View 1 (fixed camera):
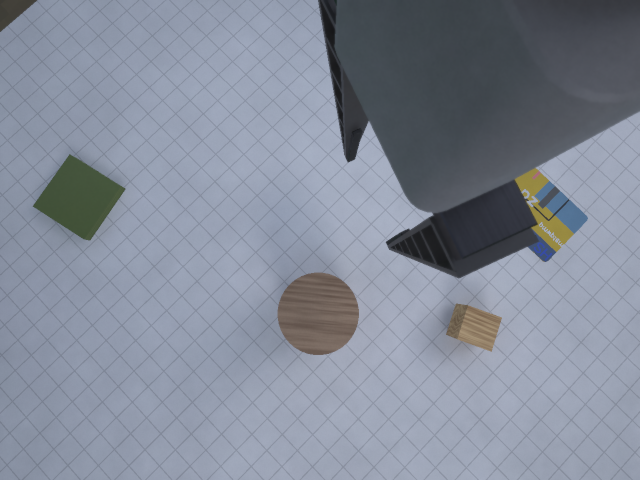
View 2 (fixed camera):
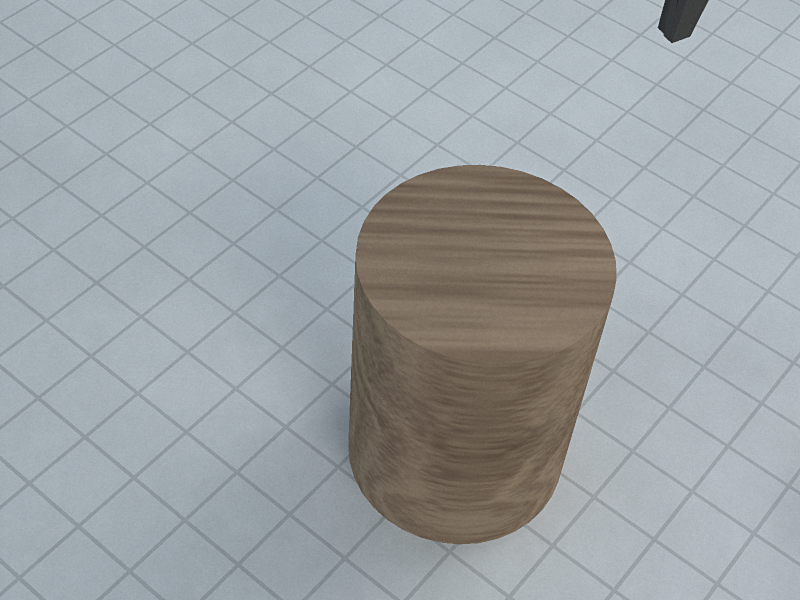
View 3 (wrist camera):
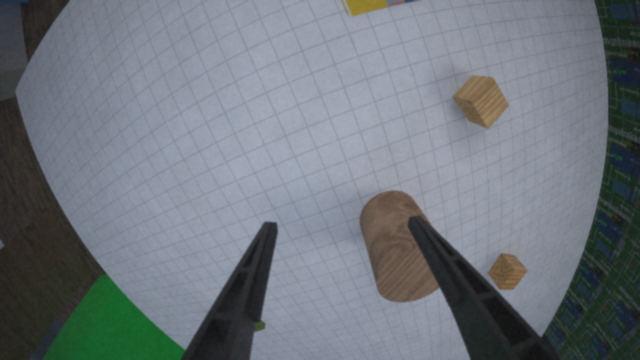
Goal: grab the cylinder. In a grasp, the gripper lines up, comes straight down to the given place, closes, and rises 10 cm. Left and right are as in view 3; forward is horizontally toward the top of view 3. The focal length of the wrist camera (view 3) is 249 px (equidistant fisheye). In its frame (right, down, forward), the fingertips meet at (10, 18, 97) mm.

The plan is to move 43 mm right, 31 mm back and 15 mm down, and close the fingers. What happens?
The fingers miss it, and close on air.

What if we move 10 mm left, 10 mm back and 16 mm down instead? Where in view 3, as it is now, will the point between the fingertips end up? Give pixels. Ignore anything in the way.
(319, 224)

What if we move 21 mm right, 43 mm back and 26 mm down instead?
(371, 259)

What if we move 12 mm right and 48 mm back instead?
(363, 300)

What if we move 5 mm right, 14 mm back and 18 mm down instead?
(348, 227)

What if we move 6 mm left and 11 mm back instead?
(328, 247)

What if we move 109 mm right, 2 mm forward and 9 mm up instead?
(549, 215)

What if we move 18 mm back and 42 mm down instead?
(335, 209)
